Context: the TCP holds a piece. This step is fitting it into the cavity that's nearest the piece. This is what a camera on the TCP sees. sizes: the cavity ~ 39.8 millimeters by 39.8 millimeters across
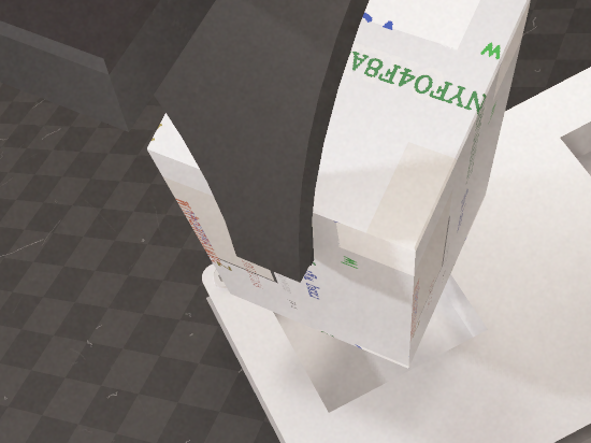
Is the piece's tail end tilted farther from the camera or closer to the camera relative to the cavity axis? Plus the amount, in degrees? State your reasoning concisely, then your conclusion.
Tip at (356, 245)
50 mm back along its center line: (343, 127)
If it were straight, that would be at (332, 93)
The difference has a component of 33.7 px closer to the camera
At about 5.47 px/mm, that's 33.7 / 5.47 = 6.2 mm
Its tail end leans asin(6.2 / 50) = 7° that way, so its tip points farther from the camera
So: closer, 7 deg
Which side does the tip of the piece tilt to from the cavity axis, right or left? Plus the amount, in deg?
left, 1 deg
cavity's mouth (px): (365, 300)
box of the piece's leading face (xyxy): [230, 133, 485, 368]
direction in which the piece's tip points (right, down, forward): [0.16, 0.27, 0.95]
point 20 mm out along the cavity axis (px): (358, 261)
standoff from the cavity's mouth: 27.6 mm
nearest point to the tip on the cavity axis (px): (356, 244)
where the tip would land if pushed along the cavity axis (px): (365, 300)
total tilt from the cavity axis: 7 deg
